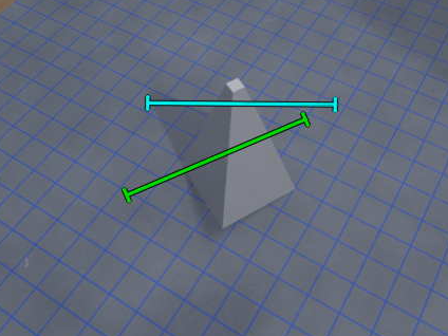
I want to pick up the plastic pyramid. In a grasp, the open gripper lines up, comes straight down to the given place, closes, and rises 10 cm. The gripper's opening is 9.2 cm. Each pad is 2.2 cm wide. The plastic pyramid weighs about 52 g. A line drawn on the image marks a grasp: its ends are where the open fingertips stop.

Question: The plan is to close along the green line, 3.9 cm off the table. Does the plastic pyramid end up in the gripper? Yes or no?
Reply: Yes
